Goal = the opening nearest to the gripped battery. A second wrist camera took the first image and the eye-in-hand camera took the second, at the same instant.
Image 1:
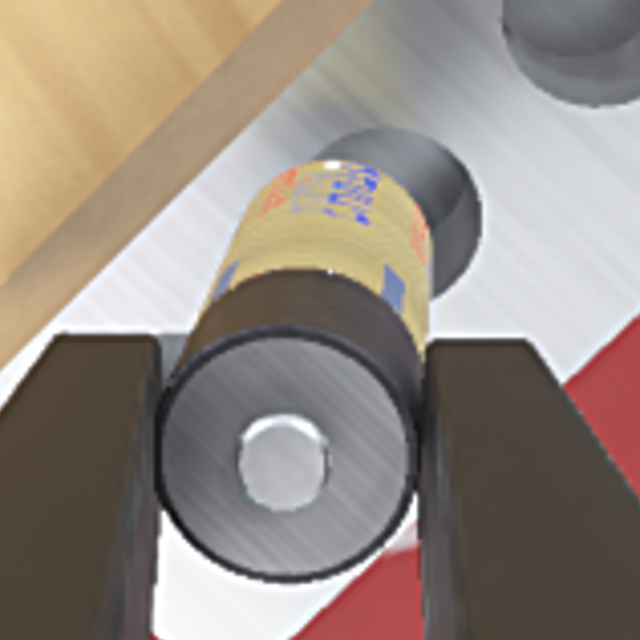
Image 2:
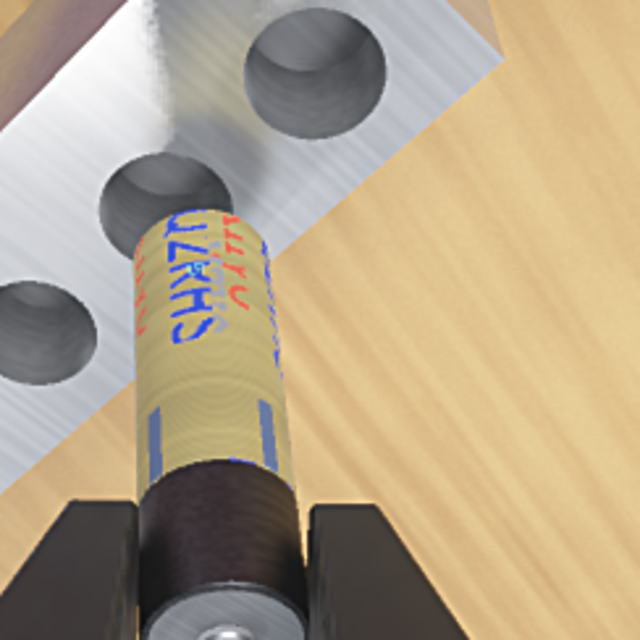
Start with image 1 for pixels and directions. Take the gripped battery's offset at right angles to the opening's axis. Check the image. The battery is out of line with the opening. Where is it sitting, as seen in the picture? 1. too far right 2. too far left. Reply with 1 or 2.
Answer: 2

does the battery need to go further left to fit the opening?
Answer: no

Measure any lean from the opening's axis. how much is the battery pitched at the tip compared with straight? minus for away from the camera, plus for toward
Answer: -6.1°

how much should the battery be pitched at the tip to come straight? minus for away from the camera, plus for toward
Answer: +6.1°

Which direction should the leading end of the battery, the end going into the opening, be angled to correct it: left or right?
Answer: left

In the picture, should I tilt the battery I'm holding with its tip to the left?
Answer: Yes
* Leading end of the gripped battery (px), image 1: (332, 256)
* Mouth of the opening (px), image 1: (385, 221)
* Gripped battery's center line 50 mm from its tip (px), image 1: (283, 458)
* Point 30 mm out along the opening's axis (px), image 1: (399, 359)
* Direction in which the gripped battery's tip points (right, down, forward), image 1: [0.07, -0.19, 0.98]
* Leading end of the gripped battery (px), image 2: (201, 262)
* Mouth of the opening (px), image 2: (166, 212)
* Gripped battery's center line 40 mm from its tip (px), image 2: (220, 550)
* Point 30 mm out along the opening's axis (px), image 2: (153, 376)
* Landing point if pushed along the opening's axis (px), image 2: (203, 215)
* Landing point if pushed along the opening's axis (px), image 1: (331, 216)

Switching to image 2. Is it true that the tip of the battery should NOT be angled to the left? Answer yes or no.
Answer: yes

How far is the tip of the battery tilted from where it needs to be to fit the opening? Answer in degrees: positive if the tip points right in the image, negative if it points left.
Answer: -3.9°
